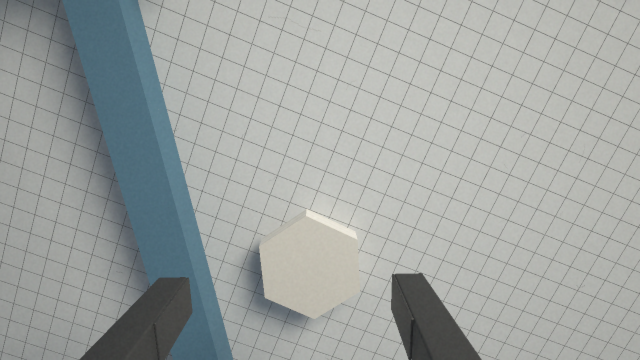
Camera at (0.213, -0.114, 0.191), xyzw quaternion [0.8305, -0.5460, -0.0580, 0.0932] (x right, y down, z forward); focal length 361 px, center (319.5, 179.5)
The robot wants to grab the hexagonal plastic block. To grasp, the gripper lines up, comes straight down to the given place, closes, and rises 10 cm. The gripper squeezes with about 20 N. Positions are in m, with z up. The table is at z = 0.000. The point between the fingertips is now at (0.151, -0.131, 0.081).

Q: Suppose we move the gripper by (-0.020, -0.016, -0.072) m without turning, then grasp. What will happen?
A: It's held firmly, and lifts cleanly.

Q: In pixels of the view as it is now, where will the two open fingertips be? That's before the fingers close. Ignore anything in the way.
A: (253, 265) and (376, 263)

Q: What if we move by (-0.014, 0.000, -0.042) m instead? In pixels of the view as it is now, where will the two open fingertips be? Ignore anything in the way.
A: (213, 271) and (359, 268)

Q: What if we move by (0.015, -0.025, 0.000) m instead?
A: (277, 285) and (479, 281)

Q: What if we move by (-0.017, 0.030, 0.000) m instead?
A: (89, 305) and (288, 302)

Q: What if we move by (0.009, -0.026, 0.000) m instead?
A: (273, 300) and (472, 296)
